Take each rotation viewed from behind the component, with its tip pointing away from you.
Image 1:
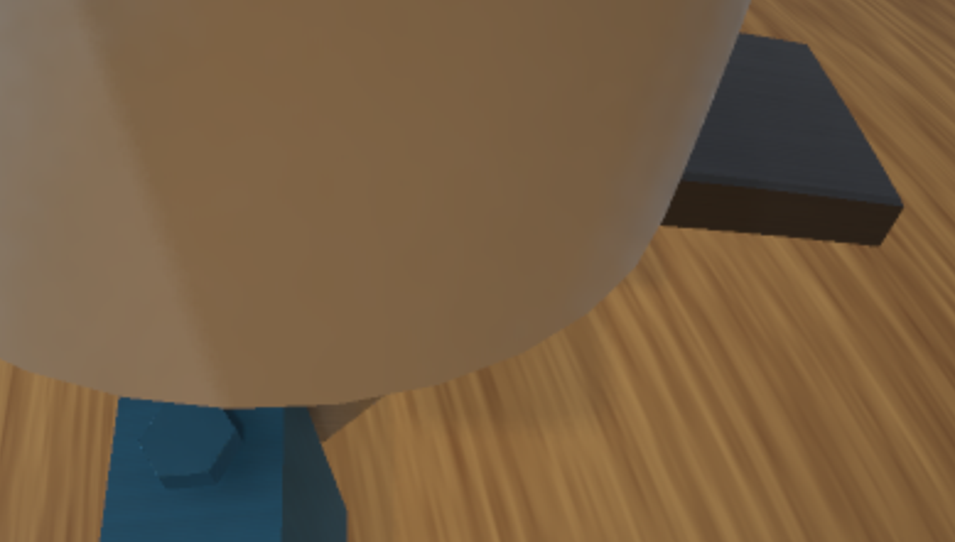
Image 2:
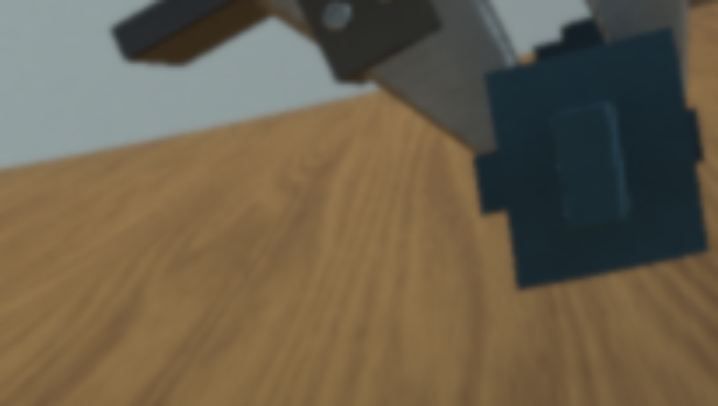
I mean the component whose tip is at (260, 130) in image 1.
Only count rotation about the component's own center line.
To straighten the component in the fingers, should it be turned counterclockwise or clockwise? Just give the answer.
clockwise

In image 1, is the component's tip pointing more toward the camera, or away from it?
away
